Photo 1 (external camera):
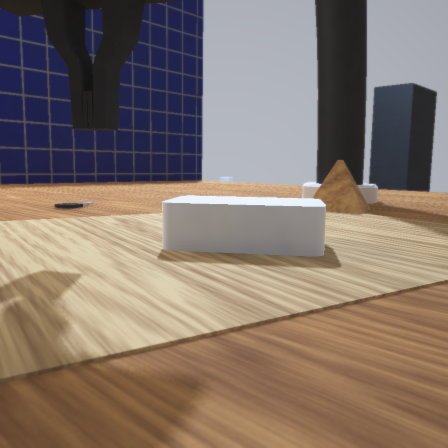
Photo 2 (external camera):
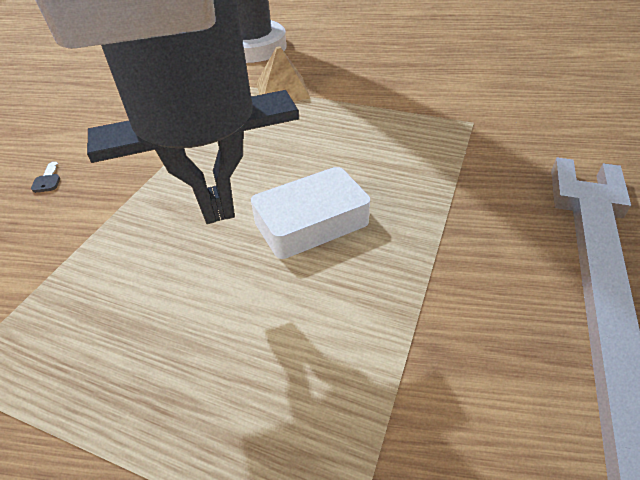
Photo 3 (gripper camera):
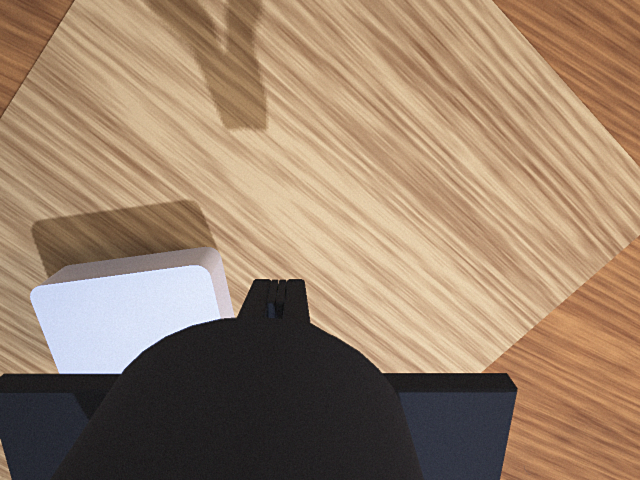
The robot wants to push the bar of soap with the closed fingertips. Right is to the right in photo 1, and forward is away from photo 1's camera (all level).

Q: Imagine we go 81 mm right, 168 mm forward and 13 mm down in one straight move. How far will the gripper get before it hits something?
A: All the way
